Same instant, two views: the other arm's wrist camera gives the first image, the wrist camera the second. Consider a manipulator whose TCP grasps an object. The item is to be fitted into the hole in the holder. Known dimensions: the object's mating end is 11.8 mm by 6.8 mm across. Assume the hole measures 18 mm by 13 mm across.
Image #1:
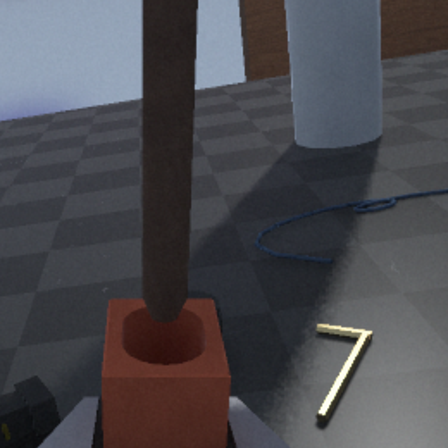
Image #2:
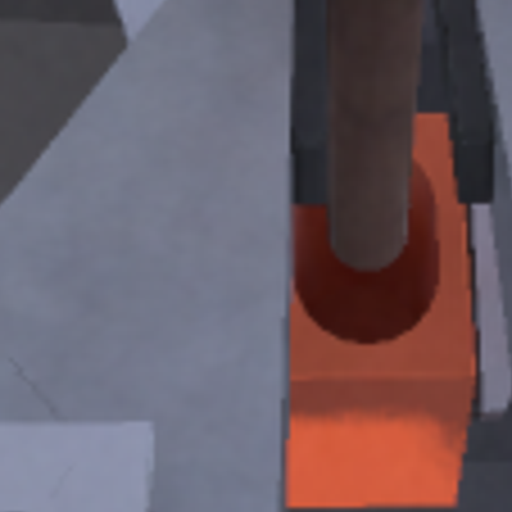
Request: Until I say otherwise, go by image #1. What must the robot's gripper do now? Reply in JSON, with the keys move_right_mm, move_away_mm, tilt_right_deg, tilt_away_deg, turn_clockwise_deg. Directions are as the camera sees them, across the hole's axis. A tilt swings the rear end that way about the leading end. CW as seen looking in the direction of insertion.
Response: {"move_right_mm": 0.0, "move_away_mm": 0.0, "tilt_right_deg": 0, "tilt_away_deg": 0, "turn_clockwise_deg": 0}
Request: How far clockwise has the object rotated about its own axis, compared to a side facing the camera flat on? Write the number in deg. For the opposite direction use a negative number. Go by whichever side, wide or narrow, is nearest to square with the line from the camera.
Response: -2.4
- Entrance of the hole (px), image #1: (163, 332)
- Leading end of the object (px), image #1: (163, 311)
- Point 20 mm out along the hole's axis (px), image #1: (165, 211)
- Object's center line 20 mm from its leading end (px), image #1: (166, 186)
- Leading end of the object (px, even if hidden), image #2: (365, 219)
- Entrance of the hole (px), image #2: (365, 237)
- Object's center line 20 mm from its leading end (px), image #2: (369, 113)
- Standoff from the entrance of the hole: 3.8 mm
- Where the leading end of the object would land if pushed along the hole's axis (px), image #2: (365, 237)
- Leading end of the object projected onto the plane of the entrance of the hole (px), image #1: (163, 332)
